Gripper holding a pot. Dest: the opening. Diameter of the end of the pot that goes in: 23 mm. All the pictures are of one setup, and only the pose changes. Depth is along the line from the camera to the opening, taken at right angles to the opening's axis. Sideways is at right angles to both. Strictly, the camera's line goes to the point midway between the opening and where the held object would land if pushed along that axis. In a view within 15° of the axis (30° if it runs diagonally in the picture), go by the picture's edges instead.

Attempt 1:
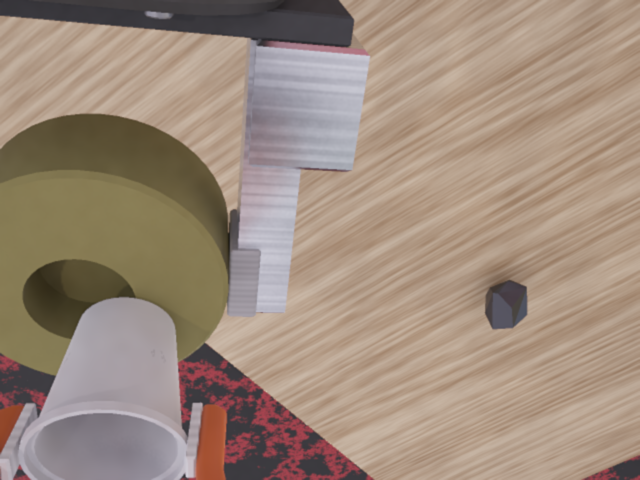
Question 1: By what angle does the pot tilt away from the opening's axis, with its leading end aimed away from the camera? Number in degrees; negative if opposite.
-3

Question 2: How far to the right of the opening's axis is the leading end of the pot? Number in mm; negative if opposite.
+12.2

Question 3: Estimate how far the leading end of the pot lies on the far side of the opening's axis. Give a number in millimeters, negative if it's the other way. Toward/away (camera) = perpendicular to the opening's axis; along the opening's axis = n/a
+6.1
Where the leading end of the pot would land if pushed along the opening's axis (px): (128, 328)
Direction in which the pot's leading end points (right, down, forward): [-0.11, -0.63, 0.77]

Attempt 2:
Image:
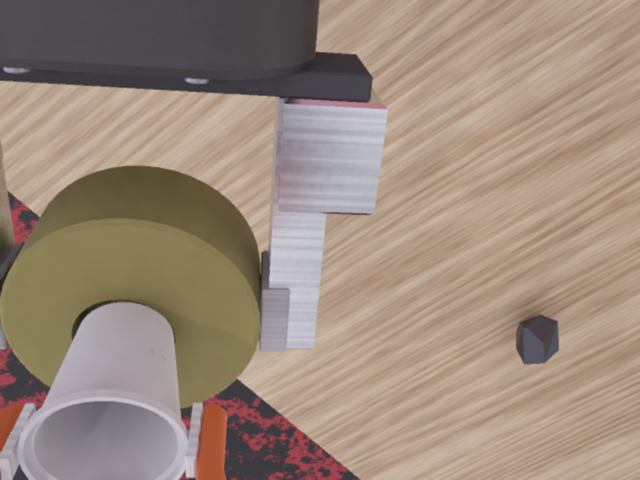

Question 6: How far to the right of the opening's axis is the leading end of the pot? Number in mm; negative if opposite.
+0.6

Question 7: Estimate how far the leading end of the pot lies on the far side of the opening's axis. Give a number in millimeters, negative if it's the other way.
-3.2
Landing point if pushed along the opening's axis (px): (128, 330)
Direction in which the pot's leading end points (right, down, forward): [-0.14, -0.54, 0.83]

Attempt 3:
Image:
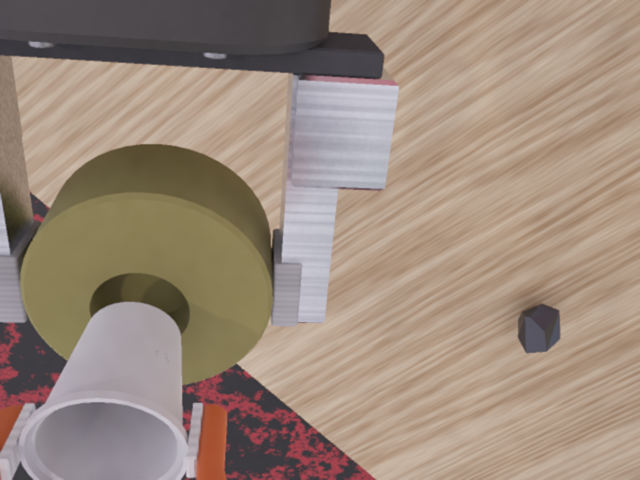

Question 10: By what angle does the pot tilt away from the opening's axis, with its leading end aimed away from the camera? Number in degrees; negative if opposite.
0

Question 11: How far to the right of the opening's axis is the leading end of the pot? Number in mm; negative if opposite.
0.0

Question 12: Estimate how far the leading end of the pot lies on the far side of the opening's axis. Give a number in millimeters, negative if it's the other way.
0.0
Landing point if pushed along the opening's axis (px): (140, 312)
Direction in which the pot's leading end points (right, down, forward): [-0.08, -0.55, 0.83]

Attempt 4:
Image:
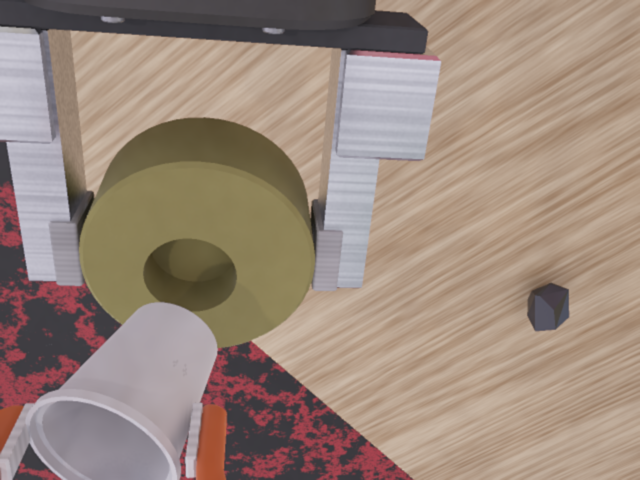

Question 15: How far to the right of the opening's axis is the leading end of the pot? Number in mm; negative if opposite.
-1.8

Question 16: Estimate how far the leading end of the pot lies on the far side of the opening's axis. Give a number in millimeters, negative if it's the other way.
+1.8
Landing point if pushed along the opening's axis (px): (183, 280)
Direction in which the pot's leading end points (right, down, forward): [0.24, -0.54, 0.81]

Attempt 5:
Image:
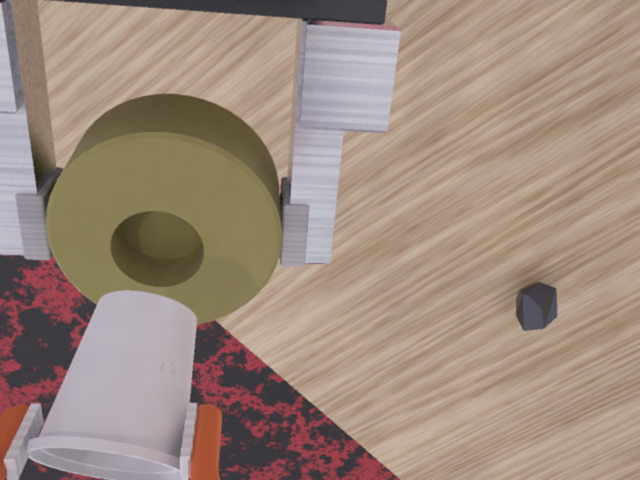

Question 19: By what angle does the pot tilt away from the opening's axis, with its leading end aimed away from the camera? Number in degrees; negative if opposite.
-28

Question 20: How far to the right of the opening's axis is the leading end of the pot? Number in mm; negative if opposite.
+1.2

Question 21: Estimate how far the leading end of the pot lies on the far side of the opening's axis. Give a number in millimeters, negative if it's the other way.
-3.2
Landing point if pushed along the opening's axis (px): (164, 242)
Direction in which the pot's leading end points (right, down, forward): [0.09, -0.85, 0.51]

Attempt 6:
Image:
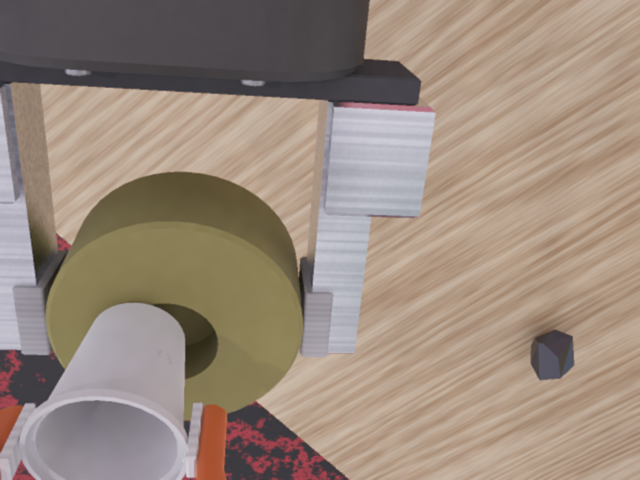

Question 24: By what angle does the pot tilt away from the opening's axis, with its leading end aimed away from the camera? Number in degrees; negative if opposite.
-2

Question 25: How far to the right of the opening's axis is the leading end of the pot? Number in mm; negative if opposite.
-7.3

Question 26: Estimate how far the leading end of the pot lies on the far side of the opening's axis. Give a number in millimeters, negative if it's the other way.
-1.4
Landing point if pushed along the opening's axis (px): (139, 334)
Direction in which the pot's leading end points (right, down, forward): [-0.05, -0.53, 0.84]

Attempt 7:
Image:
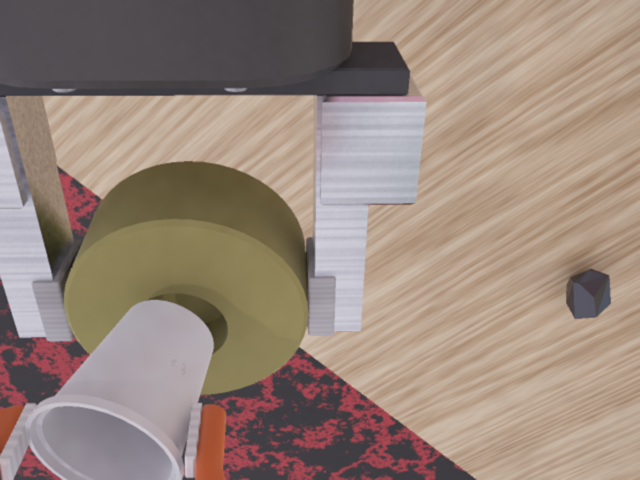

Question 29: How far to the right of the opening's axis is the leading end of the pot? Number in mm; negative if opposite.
-2.4

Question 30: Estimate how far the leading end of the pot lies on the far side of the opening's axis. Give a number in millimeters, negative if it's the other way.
-8.0
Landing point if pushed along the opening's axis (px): (175, 306)
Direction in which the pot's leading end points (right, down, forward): [0.20, -0.58, 0.79]

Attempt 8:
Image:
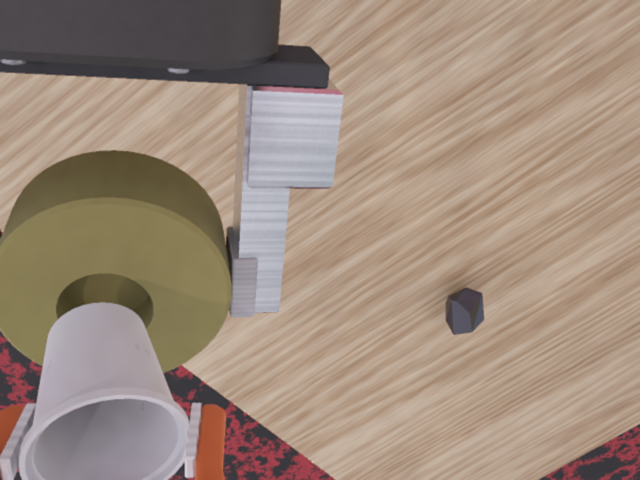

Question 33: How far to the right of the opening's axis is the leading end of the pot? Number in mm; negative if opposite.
-1.1

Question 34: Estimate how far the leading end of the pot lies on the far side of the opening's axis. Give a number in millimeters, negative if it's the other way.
-6.5
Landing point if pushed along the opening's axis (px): (103, 291)
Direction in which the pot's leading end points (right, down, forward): [-0.34, -0.54, 0.77]
